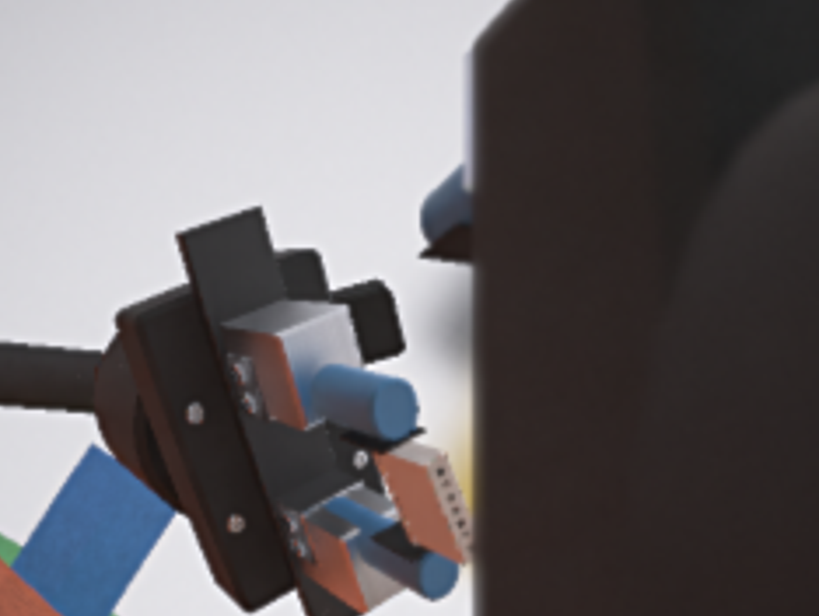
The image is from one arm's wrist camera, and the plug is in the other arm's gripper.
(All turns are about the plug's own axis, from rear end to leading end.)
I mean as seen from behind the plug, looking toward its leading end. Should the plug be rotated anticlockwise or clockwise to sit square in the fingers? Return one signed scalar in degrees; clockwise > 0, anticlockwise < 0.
-6
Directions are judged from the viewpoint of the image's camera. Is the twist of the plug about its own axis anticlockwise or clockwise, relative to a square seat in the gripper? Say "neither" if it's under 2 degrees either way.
Anticlockwise
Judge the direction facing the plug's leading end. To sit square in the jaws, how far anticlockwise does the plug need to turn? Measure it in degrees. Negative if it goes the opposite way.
-6
